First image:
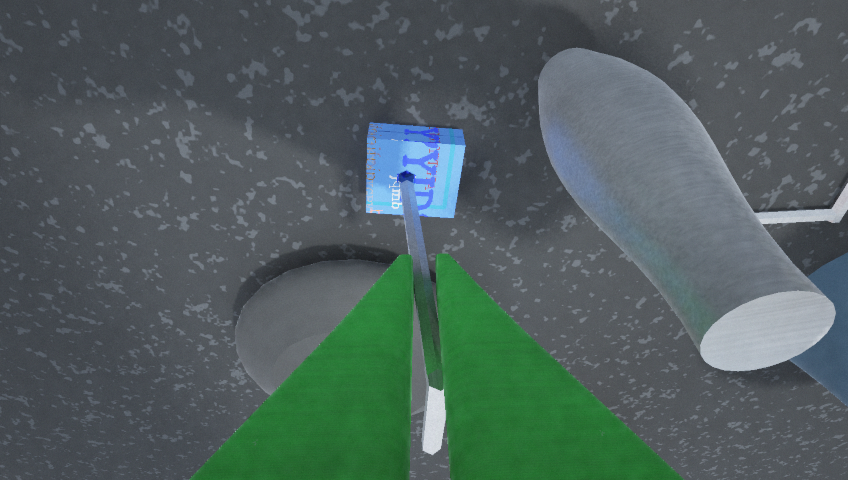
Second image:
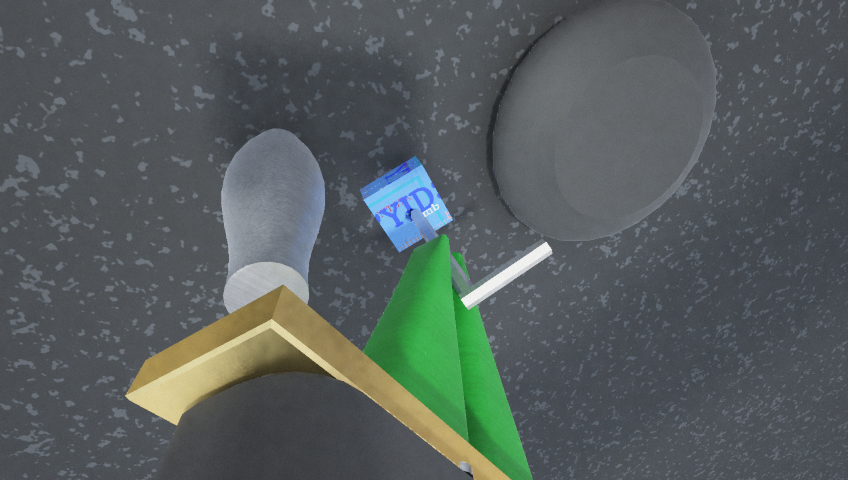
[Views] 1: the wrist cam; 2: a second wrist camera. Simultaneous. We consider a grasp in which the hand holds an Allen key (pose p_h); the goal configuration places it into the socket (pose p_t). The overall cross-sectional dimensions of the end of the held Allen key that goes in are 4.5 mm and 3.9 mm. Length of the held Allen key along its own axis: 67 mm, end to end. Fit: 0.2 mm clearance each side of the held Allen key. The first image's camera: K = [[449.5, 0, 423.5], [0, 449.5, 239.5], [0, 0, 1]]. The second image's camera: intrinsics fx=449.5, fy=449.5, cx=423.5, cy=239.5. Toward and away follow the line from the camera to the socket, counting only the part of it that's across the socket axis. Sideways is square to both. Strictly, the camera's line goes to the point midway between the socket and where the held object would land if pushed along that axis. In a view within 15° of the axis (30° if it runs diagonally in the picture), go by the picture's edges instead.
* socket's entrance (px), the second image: (411, 215)
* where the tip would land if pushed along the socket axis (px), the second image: (414, 212)
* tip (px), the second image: (415, 213)
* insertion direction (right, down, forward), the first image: [-0.02, -0.63, 0.78]
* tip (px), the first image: (406, 186)

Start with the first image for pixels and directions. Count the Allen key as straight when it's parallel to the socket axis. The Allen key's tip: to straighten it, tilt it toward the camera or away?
Away, by 2°.

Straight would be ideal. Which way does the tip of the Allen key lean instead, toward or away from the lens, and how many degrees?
Toward the lens, 2°

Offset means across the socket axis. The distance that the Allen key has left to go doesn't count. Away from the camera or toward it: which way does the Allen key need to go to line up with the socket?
toward

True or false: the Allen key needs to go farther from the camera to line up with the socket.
False
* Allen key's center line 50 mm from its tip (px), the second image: (453, 271)
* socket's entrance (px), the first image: (406, 178)

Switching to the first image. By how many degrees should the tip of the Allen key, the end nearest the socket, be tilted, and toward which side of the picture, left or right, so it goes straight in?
6° to the right

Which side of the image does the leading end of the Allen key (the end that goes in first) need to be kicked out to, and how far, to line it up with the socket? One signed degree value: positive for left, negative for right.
-6°
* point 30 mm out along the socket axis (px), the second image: (432, 253)

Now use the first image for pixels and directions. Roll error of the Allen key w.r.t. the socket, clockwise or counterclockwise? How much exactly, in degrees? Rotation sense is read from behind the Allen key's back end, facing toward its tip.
counterclockwise, 3°
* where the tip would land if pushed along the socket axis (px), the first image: (406, 183)
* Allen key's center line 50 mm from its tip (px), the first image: (428, 321)

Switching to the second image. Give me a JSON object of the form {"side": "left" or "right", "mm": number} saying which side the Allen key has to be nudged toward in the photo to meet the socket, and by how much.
{"side": "left", "mm": 1.7}

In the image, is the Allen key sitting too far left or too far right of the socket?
Right
